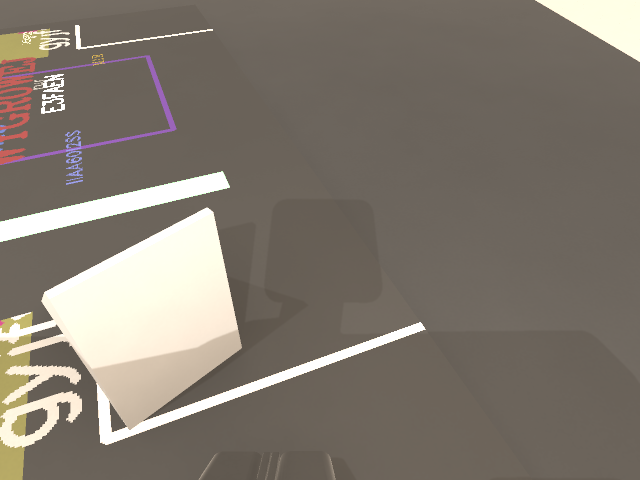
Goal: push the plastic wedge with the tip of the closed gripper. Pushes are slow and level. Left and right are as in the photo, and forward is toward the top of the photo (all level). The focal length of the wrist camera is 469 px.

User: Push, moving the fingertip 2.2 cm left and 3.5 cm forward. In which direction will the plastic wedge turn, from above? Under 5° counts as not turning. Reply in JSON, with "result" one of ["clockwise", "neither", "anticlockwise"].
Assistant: {"result": "anticlockwise"}

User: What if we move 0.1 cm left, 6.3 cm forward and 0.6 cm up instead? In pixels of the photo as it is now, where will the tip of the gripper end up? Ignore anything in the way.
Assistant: [283, 229]

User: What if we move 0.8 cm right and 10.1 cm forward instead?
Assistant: [317, 171]
